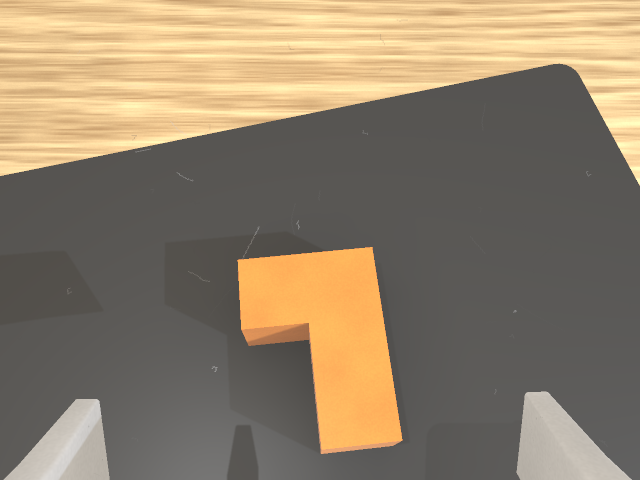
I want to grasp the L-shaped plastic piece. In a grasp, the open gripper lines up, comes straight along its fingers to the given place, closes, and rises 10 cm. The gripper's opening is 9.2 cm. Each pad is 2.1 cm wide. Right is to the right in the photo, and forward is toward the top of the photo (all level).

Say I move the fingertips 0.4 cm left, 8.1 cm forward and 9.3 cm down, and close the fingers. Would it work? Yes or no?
Yes

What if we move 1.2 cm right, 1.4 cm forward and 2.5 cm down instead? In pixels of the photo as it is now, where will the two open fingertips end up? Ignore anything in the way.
[187, 393] and [526, 387]

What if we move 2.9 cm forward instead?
[123, 313] and [503, 307]

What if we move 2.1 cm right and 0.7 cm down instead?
[205, 443] and [600, 437]
